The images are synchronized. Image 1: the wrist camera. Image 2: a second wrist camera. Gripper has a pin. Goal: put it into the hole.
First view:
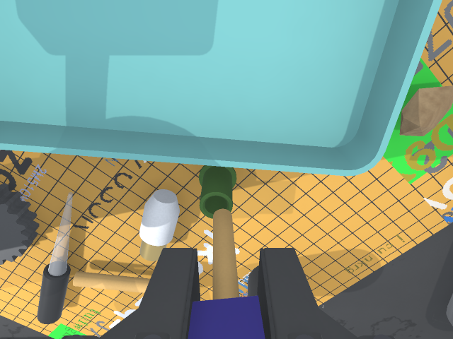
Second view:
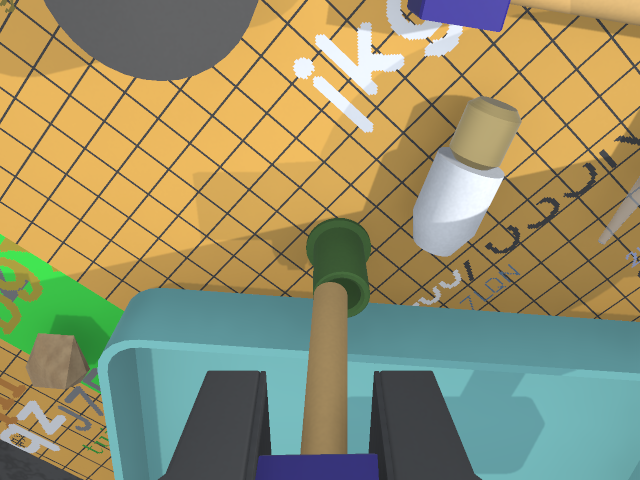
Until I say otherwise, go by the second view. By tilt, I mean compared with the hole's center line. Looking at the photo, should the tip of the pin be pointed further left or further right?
It should be pointed further left.
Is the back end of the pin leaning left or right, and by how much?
Left, 3°
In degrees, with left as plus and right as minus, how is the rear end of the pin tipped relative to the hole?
+3°
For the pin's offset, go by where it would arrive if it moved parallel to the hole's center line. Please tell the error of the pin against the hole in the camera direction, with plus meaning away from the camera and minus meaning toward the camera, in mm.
-3 mm
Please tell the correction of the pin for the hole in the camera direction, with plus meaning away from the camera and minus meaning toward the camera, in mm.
+3 mm
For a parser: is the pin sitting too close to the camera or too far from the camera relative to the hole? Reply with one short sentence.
It is too close to the camera.
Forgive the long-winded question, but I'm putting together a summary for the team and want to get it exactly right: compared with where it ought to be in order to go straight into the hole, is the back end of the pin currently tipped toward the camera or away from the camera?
Away
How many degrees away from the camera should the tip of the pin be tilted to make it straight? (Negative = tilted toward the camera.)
3°
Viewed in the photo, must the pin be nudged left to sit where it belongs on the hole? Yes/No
No
